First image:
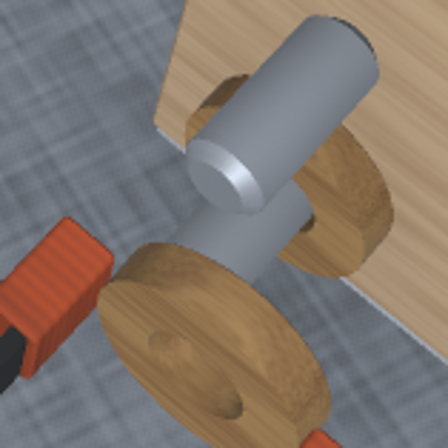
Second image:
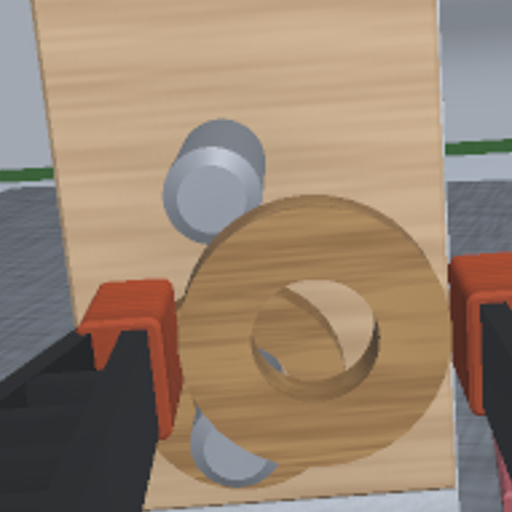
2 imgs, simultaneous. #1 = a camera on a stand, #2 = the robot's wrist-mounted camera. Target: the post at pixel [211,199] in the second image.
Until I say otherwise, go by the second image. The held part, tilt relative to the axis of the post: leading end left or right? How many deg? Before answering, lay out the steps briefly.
Leading end at (312, 322)
10 mm back along its center line: (316, 348)
If it were straight, that would be at (314, 348)
The difference has a component of 2.4 px right
At about 9.15 px/mm, that's 2.4 / 9.15 = 0.3 mm
Its rear end leans asin(0.3 / 10) = 2° that way, so its leading end points left
So: 2° left

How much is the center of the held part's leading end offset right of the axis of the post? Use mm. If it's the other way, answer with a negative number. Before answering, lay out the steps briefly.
Leading end at (312, 322), post at (211, 199)
Gap along the axis ≈ 7.8 mm
Pushed straight on, it lands at (311, 304)
Its miss has a component of 98.5 px right
Scale that way ≈ 8.25 px/mm
Offset = 98.5 / 8.25 = 11.9 mm
So: +11.9

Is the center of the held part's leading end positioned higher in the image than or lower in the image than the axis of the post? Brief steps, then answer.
Leading end at (312, 322), post at (211, 199)
Gap along the axis ≈ 7.8 mm
Pushed straight on, it lands at (311, 304)
Its miss has a component of 104.8 px down in the image
Scale that way ≈ 8.0 px/mm
Offset = 104.8 / 8.0 = 13.1 mm
So: lower
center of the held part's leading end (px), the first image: (229, 334)
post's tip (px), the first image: (215, 186)
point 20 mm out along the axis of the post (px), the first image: (114, 295)
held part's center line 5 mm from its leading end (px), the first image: (206, 362)
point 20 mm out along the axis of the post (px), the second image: (200, 236)
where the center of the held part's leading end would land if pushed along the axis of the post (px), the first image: (266, 291)
